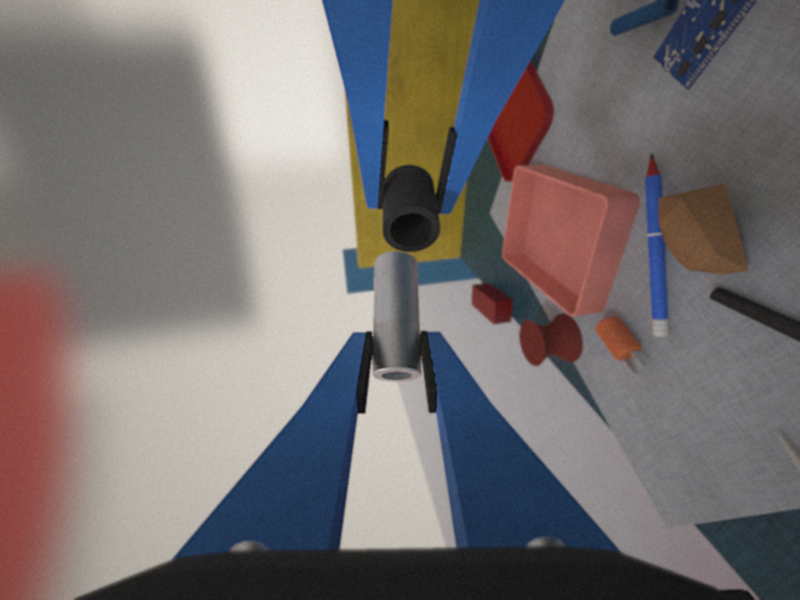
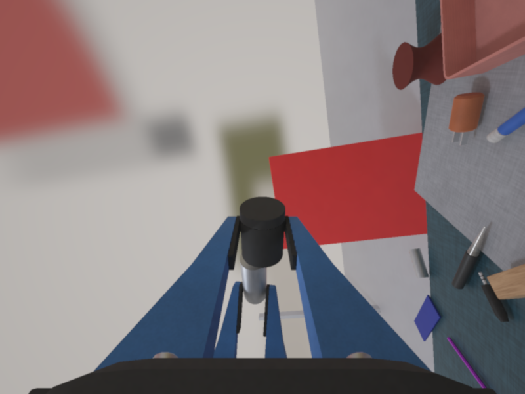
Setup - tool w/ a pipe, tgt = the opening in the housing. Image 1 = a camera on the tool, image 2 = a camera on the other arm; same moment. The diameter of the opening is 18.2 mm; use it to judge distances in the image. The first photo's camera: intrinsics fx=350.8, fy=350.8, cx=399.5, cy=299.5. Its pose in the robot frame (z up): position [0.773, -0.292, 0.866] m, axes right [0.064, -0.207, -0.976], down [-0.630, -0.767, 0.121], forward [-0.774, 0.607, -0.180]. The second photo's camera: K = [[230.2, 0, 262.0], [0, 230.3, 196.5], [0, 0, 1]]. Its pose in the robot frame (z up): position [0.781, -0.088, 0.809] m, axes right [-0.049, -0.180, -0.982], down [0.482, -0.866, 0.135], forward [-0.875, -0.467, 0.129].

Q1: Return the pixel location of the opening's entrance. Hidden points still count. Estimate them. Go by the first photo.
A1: (411, 230)
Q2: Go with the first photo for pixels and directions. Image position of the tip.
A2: (396, 263)
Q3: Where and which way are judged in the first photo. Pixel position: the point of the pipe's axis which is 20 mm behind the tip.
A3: (396, 307)
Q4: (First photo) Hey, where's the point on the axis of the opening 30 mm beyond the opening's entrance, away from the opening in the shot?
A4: (415, 284)
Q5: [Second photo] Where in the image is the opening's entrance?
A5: (262, 252)
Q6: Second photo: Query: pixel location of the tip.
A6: (253, 258)
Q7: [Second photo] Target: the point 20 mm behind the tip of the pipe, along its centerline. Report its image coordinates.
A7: (254, 274)
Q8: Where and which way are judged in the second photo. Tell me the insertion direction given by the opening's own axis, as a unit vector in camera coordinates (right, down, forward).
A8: [0.00, -0.88, -0.48]
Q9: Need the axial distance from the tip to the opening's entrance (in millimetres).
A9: 12.2
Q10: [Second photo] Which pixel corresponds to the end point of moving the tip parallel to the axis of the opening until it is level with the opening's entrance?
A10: (252, 243)
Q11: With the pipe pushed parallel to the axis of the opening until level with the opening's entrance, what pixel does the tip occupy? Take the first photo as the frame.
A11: (395, 244)
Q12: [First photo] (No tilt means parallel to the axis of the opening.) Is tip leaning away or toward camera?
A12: toward
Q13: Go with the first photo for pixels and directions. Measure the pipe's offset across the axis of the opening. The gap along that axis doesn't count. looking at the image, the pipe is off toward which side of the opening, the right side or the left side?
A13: the left side
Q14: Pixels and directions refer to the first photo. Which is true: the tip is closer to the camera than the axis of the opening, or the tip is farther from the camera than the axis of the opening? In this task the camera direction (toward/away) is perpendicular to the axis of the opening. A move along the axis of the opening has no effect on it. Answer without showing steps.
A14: Farther
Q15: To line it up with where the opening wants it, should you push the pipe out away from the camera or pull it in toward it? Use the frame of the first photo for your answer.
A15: Pull in
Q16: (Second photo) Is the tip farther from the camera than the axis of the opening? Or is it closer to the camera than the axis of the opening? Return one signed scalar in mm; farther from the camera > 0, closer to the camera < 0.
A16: 8.1
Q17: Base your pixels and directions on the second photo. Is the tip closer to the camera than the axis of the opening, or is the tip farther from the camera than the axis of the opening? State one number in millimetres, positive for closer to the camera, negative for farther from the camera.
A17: -8.1
